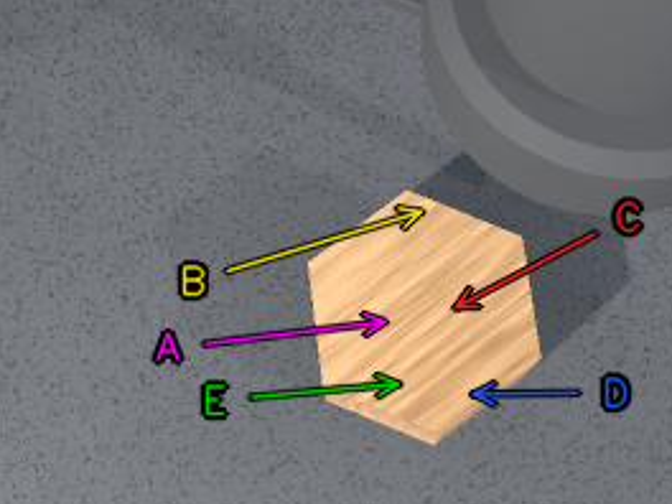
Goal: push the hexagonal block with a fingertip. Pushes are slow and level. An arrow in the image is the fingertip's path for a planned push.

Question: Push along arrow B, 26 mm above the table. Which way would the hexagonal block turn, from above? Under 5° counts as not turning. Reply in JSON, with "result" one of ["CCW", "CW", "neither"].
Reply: {"result": "CW"}
